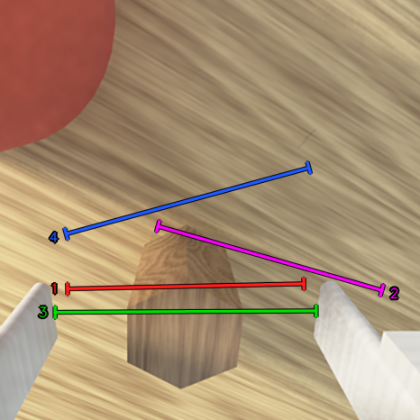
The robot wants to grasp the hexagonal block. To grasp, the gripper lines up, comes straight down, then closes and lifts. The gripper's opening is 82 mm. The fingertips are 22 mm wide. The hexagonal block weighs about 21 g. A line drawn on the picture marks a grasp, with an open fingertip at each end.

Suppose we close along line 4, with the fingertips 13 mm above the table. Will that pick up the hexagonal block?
No
